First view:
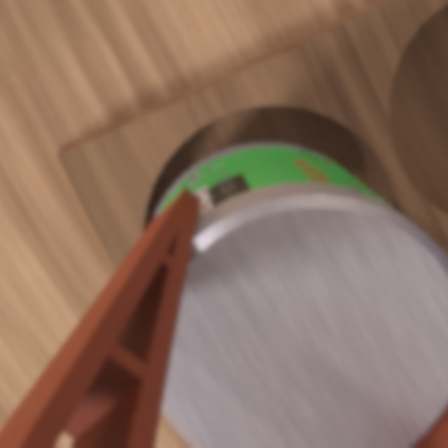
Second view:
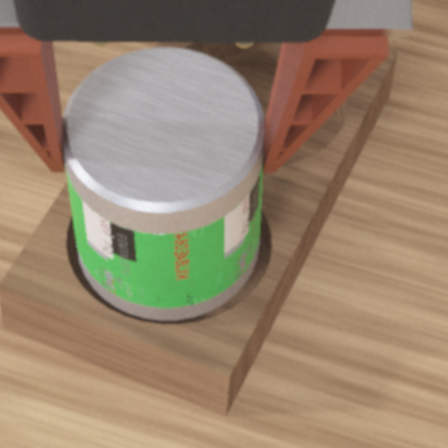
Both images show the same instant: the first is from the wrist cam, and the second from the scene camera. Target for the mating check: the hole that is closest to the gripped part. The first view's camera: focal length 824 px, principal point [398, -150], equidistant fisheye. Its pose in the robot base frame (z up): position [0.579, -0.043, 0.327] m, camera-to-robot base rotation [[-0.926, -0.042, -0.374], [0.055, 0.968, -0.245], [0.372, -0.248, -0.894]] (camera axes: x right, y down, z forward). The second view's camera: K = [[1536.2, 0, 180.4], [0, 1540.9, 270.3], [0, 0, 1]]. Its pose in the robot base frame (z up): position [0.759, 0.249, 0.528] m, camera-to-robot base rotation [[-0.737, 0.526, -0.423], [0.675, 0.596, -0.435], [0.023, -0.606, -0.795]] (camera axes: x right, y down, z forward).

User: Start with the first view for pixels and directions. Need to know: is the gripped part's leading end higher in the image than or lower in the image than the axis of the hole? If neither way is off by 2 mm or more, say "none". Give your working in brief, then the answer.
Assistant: Leading end at [266, 254], hole at [276, 234]
Gap along the axis ≈ 5.5 mm
Pushed straight in, it lands at [262, 250]
Its miss has a component of 15.4 px down in the image
Scale that way ≈ 3.49 px/mm
Offset = 15.4 / 3.49 = 4.4 mm
Answer: lower
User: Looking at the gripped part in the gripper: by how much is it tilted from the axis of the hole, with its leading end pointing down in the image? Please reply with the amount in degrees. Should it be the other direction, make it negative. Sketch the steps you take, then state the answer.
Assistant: Leading end at [266, 254]
50 mm back along its center line: [296, 318]
If it were straight, that would be at [321, 304]
The difference has a component of 13.4 px down in the image
At about 4.39 px/mm, that's 13.4 / 4.39 = 3.1 mm
Its rear end leans asin(3.1 / 50) = 4° that way, so its leading end points up in the image
Answer: -4
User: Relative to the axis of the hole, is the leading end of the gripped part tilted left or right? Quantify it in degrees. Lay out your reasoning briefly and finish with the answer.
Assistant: Leading end at [266, 254]
50 mm back along its center line: [296, 318]
If it were straight, that would be at [321, 304]
The difference has a component of 23.8 px left
At about 4.65 px/mm, that's 23.8 / 4.65 = 5.1 mm
Its rear end leans asin(5.1 / 50) = 6° that way, so its leading end points right
Answer: 6° right
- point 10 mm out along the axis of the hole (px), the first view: [285, 241]
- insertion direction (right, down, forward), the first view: [-0.37, 0.25, 0.89]
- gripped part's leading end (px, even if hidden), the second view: [168, 243]
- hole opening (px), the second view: [169, 240]
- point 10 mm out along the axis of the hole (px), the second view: [169, 222]
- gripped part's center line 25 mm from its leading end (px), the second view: [166, 203]
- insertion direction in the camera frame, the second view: [-0.02, 0.61, 0.79]
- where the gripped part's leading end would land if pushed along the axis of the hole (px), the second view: [168, 253]
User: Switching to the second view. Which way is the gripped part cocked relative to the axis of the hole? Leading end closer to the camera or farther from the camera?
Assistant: farther
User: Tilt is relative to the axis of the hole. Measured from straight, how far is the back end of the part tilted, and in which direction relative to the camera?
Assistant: 6°, toward the camera
